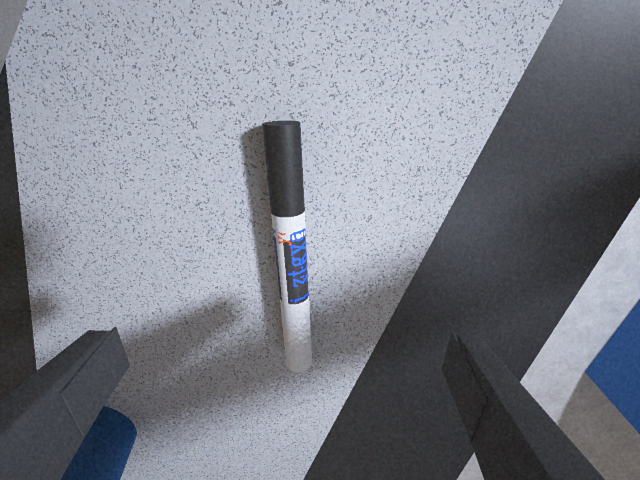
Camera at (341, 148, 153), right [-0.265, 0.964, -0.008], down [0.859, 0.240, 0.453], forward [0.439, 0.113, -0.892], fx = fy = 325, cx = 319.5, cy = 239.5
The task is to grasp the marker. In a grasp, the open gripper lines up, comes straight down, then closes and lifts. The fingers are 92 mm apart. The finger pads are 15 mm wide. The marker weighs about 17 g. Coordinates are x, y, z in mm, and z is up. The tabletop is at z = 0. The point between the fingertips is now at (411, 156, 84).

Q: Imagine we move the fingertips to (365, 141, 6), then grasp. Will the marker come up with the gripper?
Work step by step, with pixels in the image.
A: Open fingertips: (185, 129) and (397, 131)
Their height above the table: 6 mm
Way in: clear.
The fingers overlap it by 11 mm from their tips.
Width at the pads: 15 mm
Once gripped, the pads press on it head-on.
Weight: about 17 g
Center of mass: (292, 264), 66 mm horizontally from the middle of where it's gripped
The pads can hold that.
Answer: Yes.

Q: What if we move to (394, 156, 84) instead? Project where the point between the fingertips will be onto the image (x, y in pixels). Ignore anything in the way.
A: (299, 302)

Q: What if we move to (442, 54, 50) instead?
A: (18, 285)

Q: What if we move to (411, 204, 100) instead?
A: (458, 432)

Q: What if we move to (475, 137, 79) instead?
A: (199, 448)
